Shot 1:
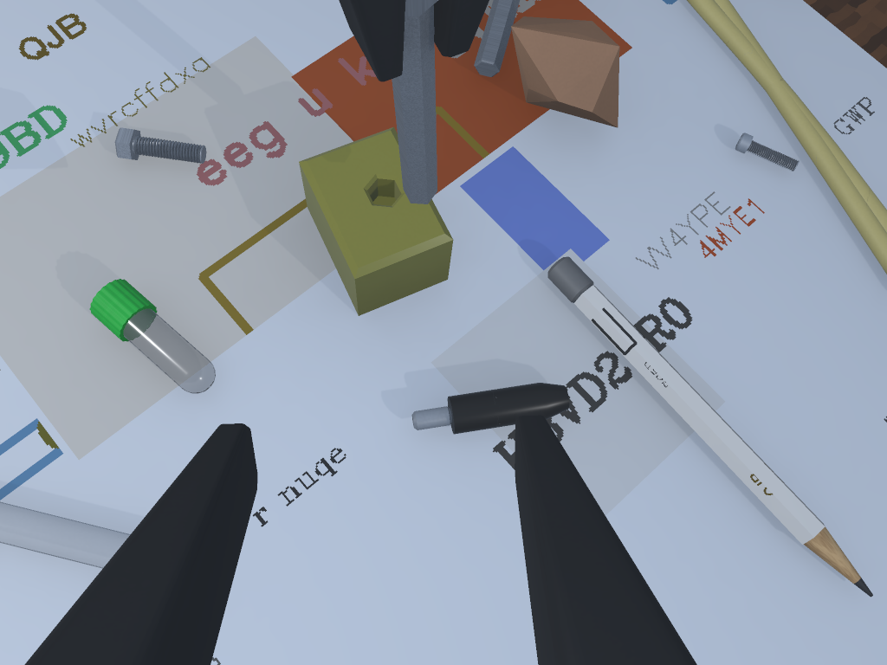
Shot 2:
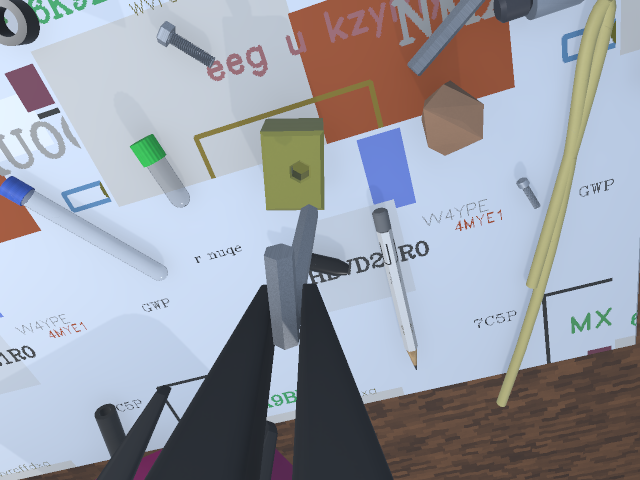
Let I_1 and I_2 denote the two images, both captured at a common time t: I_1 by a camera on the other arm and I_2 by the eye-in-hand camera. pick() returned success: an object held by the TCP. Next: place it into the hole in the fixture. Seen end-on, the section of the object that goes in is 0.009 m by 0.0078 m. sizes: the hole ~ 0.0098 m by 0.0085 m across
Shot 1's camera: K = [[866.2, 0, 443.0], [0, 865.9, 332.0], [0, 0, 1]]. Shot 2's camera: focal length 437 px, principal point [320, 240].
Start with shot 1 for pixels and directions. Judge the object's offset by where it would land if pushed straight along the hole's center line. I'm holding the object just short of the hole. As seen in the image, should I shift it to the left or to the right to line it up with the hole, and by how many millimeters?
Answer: To the left, 9.8 mm
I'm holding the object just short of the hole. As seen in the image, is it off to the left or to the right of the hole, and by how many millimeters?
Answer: To the right, 9.8 mm
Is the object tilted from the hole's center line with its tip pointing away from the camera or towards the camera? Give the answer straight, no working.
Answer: away
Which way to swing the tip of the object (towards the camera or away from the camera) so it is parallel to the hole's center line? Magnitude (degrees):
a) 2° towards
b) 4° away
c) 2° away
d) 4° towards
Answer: d
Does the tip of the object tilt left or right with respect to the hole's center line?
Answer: right
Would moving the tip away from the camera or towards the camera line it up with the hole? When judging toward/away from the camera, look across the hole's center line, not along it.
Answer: away
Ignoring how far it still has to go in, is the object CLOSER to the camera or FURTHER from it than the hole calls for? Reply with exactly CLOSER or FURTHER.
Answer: CLOSER
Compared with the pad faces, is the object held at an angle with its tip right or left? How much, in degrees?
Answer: right, 5°
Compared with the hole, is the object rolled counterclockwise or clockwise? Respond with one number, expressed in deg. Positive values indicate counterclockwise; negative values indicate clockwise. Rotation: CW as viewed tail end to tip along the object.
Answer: 1
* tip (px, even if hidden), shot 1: [420, 191]
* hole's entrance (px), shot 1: [384, 190]
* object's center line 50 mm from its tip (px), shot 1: [413, 81]
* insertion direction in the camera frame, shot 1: [-0.05, 0.36, 0.93]
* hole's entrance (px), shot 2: [300, 172]
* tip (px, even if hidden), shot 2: [309, 212]
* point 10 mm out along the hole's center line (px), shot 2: [299, 179]
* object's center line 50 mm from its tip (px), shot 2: [297, 272]
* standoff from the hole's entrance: 17.7 mm
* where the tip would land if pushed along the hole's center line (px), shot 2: [310, 197]
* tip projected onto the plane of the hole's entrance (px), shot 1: [418, 223]
